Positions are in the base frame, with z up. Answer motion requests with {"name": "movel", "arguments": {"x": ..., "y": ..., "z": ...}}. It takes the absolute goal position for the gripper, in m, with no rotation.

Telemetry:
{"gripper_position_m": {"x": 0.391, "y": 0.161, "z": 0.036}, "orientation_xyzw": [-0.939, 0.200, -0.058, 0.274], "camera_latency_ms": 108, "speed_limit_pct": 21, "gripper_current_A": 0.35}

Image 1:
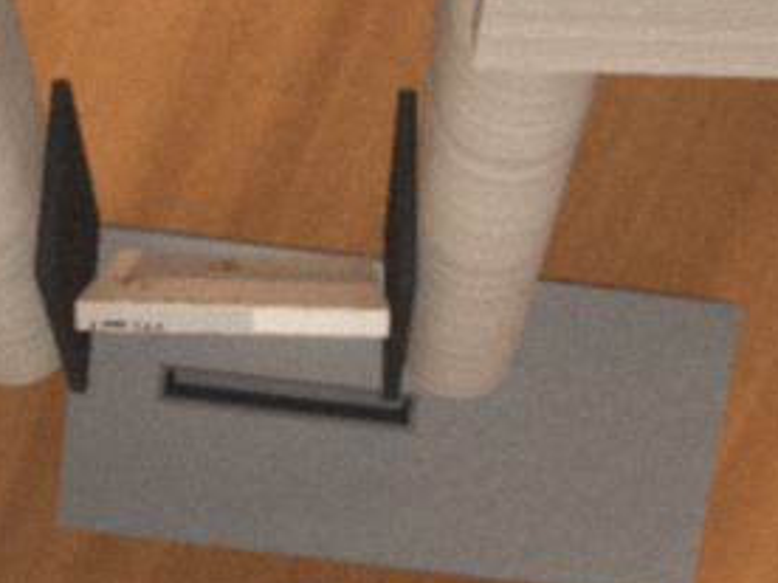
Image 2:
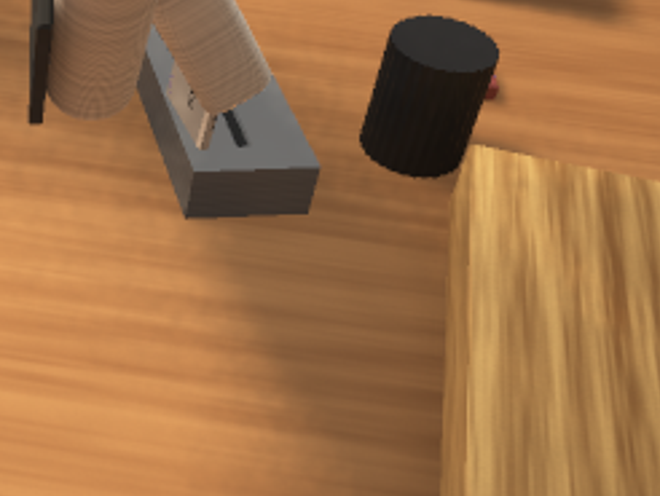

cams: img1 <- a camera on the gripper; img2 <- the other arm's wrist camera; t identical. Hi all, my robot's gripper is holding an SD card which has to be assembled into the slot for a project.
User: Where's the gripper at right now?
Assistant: {"x": 0.391, "y": 0.161, "z": 0.036}
